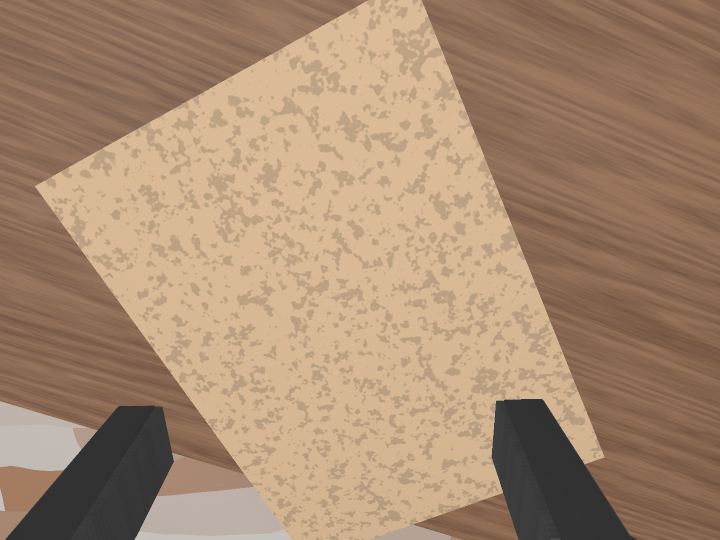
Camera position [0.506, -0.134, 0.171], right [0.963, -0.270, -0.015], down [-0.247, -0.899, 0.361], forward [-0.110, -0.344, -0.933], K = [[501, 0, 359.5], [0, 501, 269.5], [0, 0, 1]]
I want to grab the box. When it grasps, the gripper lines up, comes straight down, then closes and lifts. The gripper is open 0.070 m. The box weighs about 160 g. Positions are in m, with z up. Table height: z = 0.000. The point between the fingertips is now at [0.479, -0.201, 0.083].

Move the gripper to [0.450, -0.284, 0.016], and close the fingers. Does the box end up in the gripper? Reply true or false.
false
